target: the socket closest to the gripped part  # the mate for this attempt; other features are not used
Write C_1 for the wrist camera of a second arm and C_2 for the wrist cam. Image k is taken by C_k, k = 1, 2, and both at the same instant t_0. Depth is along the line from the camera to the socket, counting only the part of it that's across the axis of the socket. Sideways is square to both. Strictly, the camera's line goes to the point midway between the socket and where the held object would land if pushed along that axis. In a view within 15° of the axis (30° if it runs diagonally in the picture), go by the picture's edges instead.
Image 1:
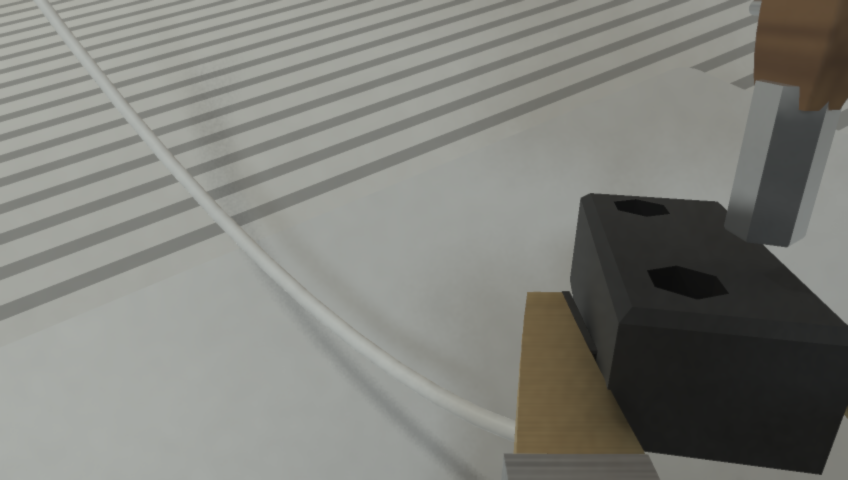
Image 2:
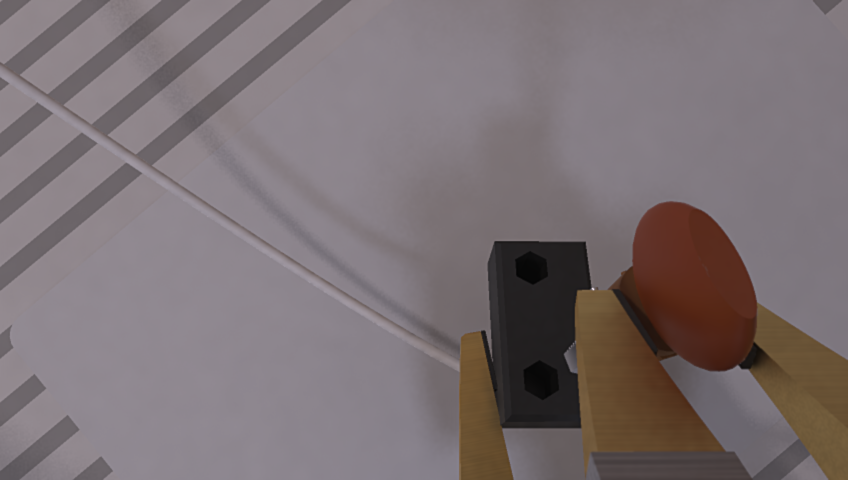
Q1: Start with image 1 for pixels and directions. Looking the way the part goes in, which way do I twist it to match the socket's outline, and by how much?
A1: Clockwise, 17°
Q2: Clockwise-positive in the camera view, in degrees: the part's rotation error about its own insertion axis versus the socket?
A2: -17°
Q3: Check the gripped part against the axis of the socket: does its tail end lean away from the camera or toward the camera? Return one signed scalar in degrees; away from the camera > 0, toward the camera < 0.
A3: -2
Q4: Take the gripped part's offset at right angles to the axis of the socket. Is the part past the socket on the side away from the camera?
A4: Yes
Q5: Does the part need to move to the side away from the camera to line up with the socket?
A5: No
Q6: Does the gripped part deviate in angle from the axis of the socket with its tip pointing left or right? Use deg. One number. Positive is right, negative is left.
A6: +1
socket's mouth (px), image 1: (686, 281)
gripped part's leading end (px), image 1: (762, 233)
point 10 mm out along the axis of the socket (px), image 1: (699, 221)
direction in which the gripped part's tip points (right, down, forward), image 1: [0.01, 0.92, 0.40]
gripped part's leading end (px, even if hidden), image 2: (581, 358)
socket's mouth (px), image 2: (541, 379)
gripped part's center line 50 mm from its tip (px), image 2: (637, 319)
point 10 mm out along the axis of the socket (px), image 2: (548, 374)
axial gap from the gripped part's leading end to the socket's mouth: 7.1 mm
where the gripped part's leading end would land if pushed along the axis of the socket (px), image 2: (575, 363)
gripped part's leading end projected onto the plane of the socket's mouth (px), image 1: (752, 274)
